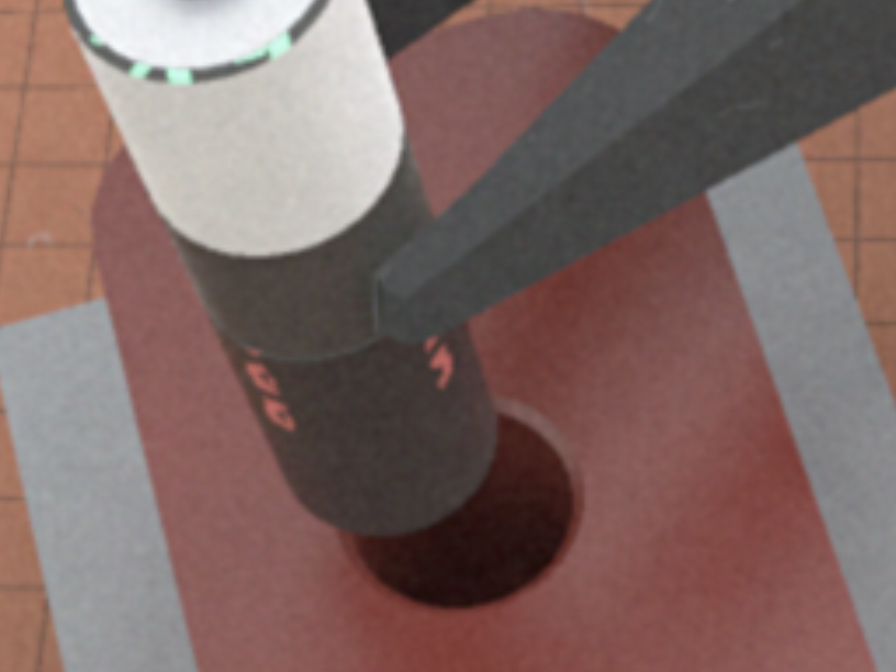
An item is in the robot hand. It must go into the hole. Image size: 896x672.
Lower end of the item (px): (389,439)
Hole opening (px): (459,501)
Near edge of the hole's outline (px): (489,598)
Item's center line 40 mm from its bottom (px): (246,77)
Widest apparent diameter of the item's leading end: 222 px
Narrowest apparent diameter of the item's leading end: 190 px
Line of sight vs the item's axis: 30.7 deg
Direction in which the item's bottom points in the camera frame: [0.09, 0.43, 0.90]
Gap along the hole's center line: 9.2 mm
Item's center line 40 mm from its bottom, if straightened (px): (275,77)
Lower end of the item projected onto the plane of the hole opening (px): (409,504)
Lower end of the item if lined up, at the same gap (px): (441,436)
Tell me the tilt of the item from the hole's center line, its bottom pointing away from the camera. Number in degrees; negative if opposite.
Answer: -0.8
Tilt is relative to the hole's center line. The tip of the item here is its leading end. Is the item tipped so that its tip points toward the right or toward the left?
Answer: Its tip points toward the right.
